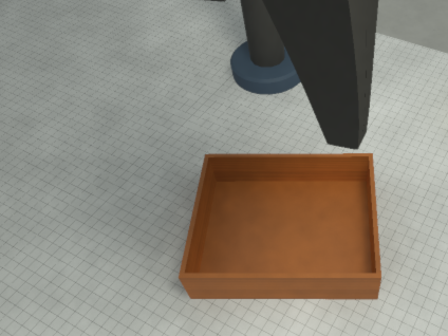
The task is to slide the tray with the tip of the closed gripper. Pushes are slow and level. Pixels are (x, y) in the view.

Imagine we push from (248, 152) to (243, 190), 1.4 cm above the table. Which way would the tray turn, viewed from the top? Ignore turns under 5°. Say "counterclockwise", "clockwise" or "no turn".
counterclockwise

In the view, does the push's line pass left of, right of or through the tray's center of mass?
Left of it

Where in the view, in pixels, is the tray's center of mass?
(287, 226)
